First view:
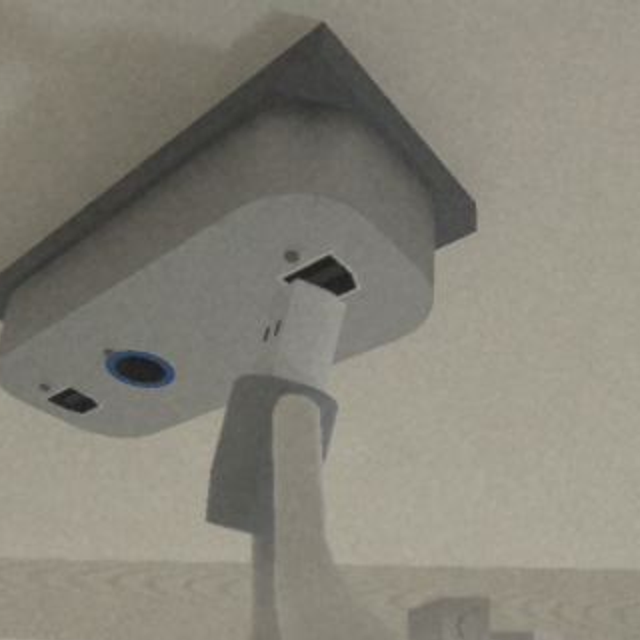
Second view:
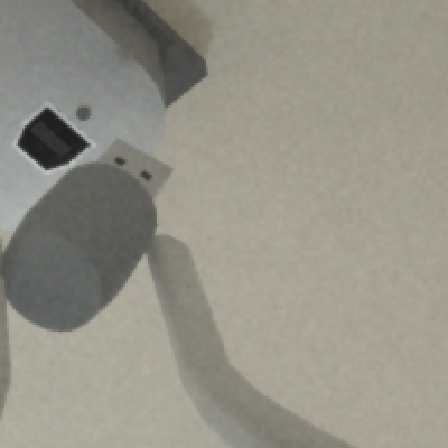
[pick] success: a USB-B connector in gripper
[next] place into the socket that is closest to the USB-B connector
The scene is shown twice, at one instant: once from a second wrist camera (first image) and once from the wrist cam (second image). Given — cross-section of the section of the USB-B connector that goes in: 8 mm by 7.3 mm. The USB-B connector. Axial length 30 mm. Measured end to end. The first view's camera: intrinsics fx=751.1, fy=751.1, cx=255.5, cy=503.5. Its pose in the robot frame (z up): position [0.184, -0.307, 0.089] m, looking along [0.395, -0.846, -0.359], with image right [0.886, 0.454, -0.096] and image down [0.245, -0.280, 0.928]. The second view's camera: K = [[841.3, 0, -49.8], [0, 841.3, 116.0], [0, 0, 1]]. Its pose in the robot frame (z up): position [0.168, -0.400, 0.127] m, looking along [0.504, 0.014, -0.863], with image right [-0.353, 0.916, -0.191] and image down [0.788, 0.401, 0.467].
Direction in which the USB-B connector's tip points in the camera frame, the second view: [0.47, -0.31, 0.83]
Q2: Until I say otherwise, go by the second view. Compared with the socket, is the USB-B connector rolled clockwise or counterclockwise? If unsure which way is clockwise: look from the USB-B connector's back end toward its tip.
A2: Counterclockwise
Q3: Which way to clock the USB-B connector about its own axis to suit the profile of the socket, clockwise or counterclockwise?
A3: Clockwise
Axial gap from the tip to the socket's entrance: 11.7 mm
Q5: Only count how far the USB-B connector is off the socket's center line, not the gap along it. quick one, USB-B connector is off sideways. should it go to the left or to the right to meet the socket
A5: to the left
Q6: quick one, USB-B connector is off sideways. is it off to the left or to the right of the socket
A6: to the right
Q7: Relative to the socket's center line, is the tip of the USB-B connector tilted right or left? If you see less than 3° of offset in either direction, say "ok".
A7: Right
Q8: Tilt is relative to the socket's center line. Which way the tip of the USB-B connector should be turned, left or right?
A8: It should be turned to the left.
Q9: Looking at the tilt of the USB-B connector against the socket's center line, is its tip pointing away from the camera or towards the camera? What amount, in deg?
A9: Away, 7°
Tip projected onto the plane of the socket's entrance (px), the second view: (134, 131)
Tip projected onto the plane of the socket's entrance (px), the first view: (317, 220)
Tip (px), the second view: (134, 175)
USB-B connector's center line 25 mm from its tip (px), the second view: (64, 262)
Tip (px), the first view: (310, 296)
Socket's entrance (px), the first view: (322, 281)
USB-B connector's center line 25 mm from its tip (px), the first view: (260, 495)
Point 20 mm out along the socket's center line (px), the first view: (313, 405)
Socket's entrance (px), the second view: (50, 141)
